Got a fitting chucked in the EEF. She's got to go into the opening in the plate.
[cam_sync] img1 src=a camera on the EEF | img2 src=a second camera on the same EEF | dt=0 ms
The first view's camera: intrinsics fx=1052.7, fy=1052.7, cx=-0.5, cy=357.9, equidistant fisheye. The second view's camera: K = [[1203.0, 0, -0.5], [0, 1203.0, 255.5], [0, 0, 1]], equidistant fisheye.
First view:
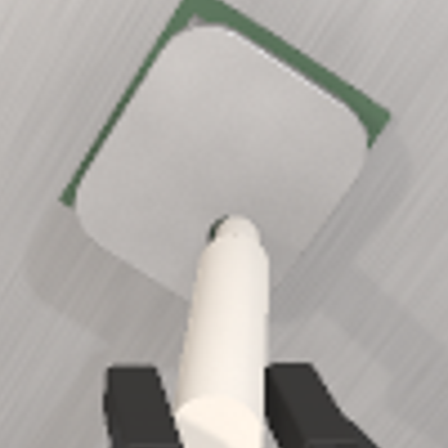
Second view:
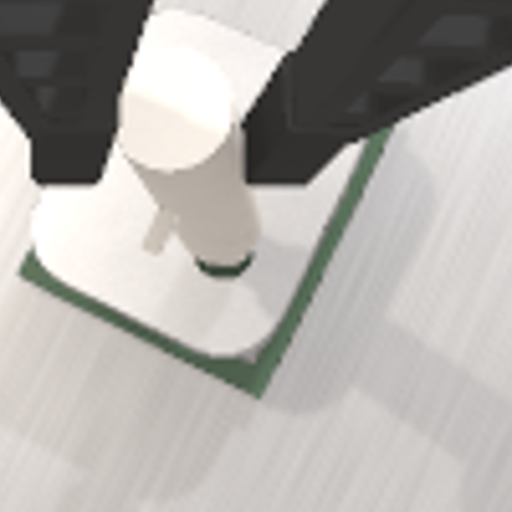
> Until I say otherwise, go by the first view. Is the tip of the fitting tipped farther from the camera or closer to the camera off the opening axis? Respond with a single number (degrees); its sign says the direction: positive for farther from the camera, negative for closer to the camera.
-1.2
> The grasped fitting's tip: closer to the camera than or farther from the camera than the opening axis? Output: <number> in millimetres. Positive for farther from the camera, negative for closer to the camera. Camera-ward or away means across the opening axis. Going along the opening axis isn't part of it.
-1.4
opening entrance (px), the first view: (232, 240)
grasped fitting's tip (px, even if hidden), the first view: (236, 237)
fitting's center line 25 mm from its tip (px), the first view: (232, 280)
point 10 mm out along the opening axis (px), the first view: (231, 255)
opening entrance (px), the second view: (223, 248)
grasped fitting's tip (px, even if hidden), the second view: (227, 239)
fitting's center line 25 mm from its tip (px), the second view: (215, 212)
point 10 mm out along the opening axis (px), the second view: (219, 238)
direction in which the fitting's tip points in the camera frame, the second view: [0.26, 0.16, 0.95]
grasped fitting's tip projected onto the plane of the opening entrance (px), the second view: (228, 241)
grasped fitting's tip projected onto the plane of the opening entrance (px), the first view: (237, 234)
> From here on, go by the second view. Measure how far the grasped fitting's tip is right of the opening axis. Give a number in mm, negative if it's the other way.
0.9
